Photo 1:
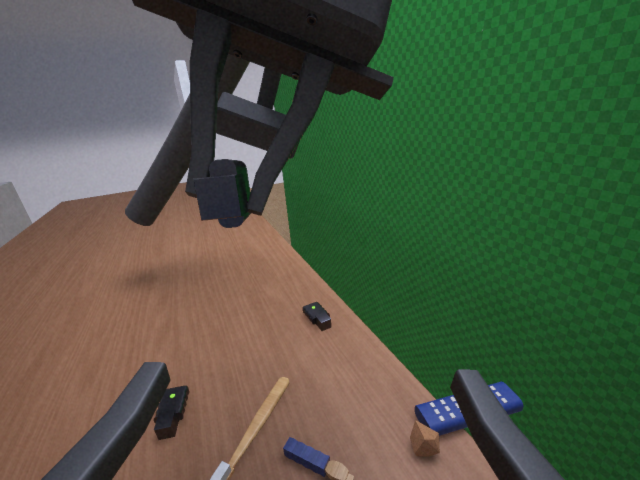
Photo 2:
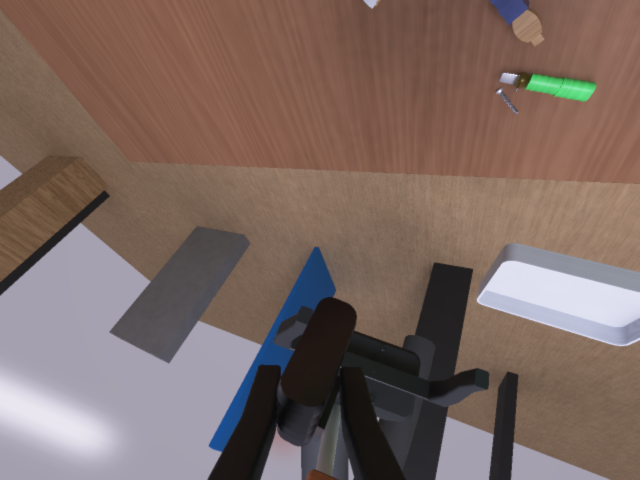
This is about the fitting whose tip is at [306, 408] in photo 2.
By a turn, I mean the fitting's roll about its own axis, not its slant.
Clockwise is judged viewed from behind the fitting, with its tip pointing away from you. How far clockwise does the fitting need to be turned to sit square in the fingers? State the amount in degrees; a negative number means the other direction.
-23

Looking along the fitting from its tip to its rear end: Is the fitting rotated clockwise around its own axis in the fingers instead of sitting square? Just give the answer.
No

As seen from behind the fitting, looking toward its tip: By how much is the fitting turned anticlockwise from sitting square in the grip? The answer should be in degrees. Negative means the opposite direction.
-23

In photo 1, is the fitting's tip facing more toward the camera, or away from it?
Toward

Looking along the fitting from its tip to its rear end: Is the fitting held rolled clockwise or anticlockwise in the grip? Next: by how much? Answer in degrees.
Anticlockwise, 23°
